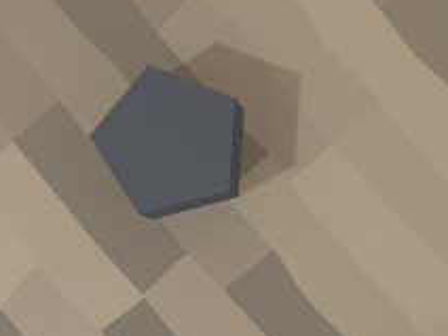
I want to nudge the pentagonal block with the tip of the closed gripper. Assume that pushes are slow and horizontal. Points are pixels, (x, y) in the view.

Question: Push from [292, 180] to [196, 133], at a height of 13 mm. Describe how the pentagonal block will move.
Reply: It slides, and turns counterclockwise by about 20° (seen from above).
